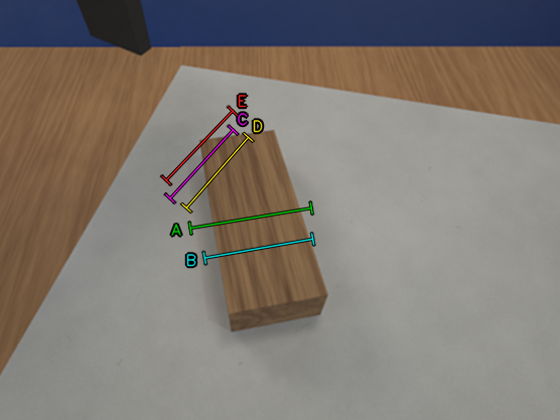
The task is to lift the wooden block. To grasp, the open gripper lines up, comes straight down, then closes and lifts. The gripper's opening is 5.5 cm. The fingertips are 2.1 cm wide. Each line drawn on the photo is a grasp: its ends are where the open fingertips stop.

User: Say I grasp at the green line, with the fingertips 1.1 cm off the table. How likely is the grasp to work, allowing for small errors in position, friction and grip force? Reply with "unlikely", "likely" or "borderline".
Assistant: likely
